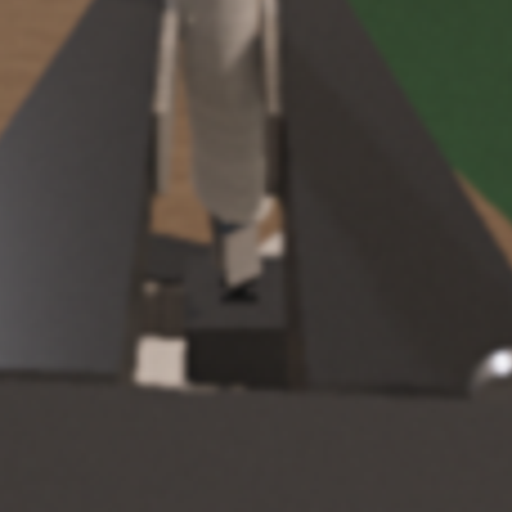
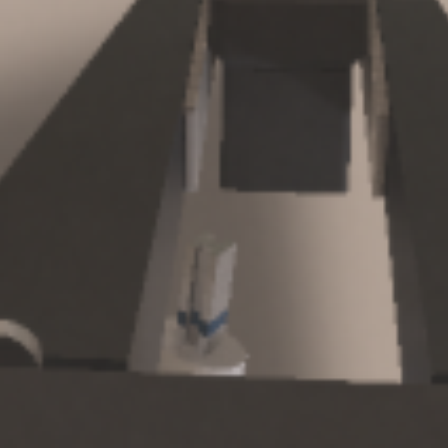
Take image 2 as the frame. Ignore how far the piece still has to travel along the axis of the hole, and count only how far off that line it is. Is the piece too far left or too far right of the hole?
left

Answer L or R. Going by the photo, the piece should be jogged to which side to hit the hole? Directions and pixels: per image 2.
R

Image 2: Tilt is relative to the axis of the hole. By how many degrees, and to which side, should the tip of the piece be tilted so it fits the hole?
6° to the left
